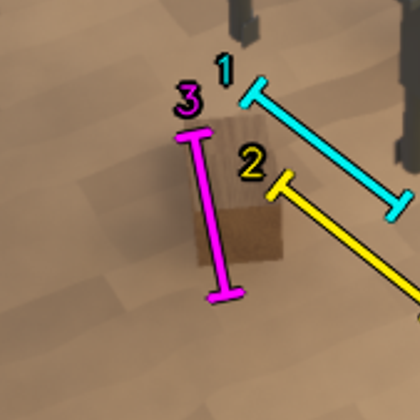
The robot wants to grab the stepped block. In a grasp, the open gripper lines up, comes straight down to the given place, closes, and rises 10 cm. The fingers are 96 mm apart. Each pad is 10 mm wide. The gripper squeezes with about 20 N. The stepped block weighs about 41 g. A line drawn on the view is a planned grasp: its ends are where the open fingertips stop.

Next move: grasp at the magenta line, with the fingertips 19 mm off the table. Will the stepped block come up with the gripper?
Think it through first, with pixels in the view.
Open fingertips: (193, 135) and (225, 295)
Way in: clear.
The fingers overlap it by 18 mm from their tips.
Width at the pads: 32 mm
Once gripped, the pads press on it head-on.
Weight: about 41 g
Center of mass: (233, 192), 18 mm horizontally from the middle of where it's gripped
The pads can hold that.
Answer: Yes.
